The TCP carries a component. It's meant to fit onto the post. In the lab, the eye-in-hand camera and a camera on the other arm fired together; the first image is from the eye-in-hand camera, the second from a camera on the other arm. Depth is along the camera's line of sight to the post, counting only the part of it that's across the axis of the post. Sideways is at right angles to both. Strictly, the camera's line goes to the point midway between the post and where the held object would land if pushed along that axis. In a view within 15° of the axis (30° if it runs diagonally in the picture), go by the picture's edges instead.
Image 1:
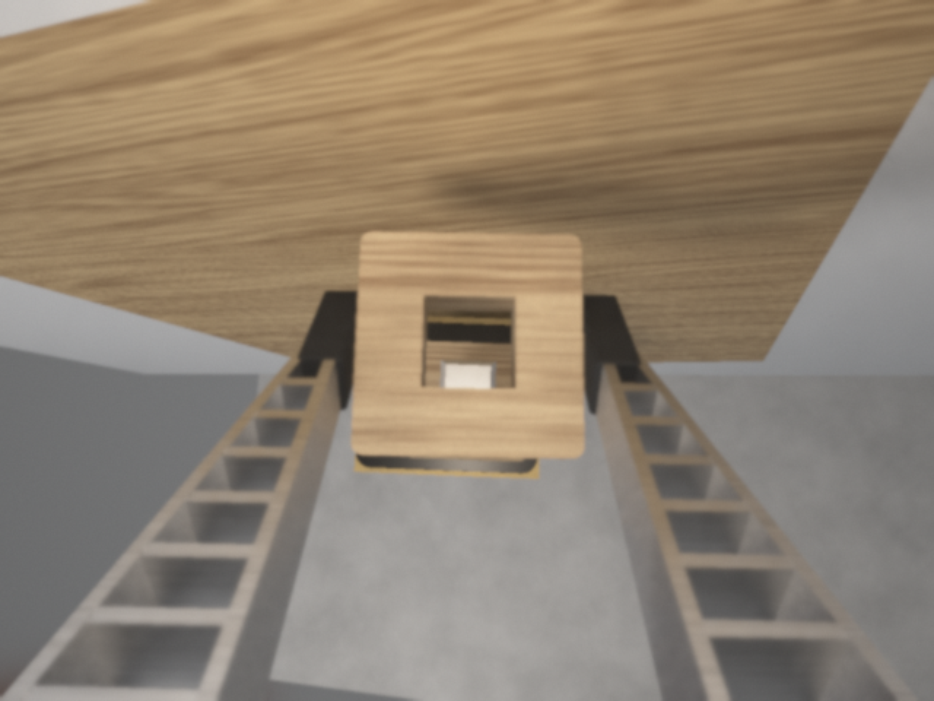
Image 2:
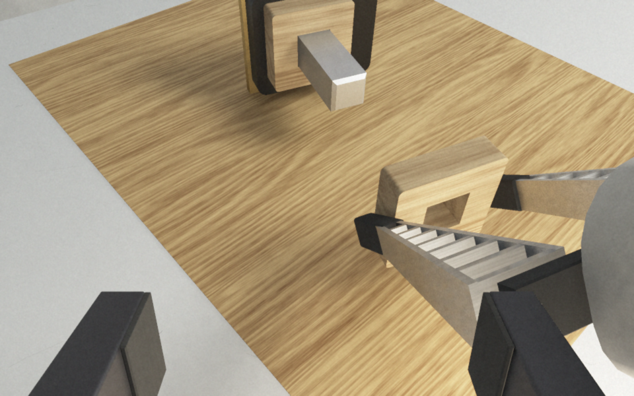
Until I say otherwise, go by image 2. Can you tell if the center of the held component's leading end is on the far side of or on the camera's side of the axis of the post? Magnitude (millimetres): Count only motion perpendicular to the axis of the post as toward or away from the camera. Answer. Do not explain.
Camera's side, 0.2 mm
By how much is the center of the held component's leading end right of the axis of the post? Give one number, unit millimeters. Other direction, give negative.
-0.2
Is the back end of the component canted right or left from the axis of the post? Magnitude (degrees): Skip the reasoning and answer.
0°
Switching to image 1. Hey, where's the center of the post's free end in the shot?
(467, 387)
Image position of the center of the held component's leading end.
(468, 352)
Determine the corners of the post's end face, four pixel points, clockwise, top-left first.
(446, 364), (490, 365), (489, 410), (444, 409)
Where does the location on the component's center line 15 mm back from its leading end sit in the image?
(469, 341)
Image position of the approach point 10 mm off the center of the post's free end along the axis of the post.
(467, 384)
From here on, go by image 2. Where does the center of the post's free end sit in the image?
(349, 94)
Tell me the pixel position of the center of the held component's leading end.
(425, 192)
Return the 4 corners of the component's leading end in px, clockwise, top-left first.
(380, 167), (487, 133), (461, 211), (370, 244)
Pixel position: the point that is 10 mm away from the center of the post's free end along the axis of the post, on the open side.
(357, 104)
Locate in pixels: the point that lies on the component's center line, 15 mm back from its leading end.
(443, 215)
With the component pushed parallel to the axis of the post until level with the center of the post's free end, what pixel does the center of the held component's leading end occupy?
(349, 94)
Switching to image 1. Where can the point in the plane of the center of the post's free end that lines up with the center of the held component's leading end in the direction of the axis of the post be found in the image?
(468, 387)
